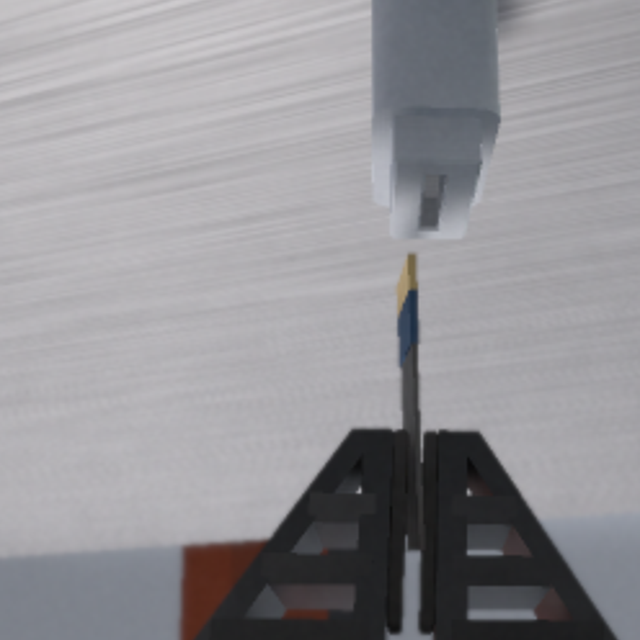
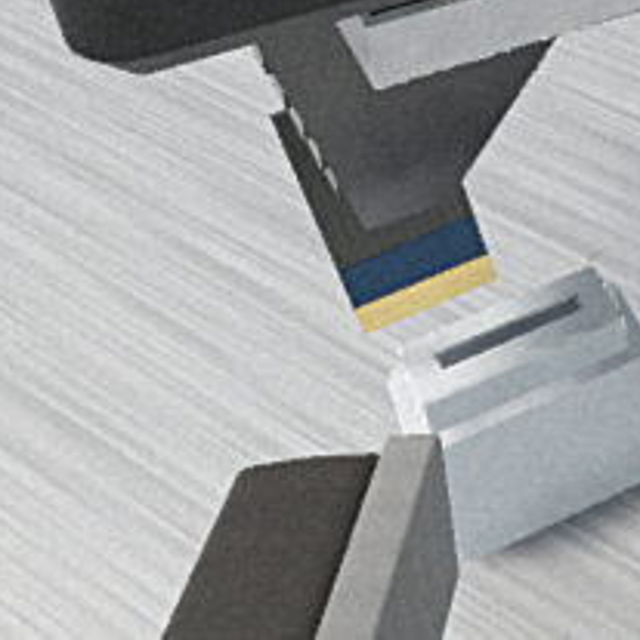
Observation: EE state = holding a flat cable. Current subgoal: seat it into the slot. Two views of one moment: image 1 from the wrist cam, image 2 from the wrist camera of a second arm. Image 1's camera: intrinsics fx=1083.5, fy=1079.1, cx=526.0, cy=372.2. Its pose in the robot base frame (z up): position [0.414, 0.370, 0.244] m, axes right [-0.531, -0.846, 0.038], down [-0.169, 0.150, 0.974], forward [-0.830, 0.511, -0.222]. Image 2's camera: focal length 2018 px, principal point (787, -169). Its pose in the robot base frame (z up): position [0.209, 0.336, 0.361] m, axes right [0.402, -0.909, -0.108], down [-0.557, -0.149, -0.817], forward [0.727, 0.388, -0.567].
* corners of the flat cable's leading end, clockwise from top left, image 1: (407, 253), (416, 253), (404, 286), (396, 286)
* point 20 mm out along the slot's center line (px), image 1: (435, 380)
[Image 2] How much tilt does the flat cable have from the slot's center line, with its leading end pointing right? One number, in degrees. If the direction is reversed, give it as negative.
3.1
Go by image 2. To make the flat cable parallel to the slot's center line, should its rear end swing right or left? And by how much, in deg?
3.1° right
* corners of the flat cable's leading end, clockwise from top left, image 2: (362, 328), (495, 273), (498, 279), (364, 335)
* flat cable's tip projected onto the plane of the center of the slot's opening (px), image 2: (441, 339)
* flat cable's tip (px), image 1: (405, 271)
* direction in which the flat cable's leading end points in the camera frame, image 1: [-0.05, -0.99, 0.16]
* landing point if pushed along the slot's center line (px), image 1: (405, 226)
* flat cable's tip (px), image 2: (430, 303)
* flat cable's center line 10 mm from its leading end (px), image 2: (405, 240)
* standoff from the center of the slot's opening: 5.5 mm
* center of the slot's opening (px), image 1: (432, 204)
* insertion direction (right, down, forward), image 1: [-0.04, -0.97, 0.22]
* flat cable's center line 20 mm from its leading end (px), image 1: (411, 443)
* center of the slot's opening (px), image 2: (509, 330)
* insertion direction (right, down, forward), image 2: [0.11, 0.82, 0.57]
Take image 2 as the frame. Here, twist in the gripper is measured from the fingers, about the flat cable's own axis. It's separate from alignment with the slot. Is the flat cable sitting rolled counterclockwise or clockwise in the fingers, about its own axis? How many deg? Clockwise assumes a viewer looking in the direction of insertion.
5.5° clockwise
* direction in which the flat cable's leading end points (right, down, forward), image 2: [0.15, 0.79, 0.60]
